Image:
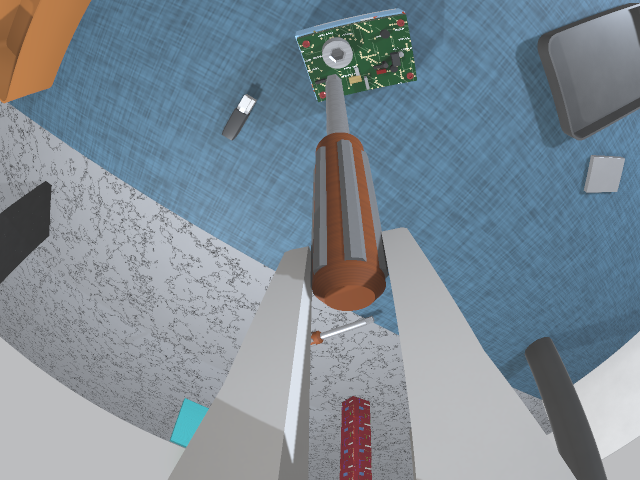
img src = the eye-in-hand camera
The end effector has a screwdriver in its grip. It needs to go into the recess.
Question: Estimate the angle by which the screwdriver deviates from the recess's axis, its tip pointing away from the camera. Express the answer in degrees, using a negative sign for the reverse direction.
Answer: 0
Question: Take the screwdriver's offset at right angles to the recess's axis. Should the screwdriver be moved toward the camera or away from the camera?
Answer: toward the camera
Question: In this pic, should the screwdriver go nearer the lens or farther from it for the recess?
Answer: Nearer
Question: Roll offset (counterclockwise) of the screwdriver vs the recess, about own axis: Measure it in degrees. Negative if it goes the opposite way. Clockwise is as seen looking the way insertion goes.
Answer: 0
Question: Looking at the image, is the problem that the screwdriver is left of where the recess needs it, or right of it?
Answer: It's left of it.
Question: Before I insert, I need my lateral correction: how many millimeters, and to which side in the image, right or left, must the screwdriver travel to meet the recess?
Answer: 6.2 mm, right
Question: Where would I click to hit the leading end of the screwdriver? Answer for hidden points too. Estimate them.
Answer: (333, 80)
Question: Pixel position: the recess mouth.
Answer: (337, 54)
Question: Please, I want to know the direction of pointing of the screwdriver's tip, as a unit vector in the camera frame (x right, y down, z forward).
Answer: [0.01, -0.75, 0.66]
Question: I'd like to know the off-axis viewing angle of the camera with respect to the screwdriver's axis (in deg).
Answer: 20°
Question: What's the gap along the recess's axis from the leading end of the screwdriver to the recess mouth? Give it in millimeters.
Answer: Can't tell exactly from this far: probably 29 to 53 mm. A closer look would help.
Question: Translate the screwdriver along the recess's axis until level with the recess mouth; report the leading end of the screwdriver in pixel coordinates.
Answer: (330, 61)
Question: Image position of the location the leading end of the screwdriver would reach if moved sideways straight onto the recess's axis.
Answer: (342, 73)
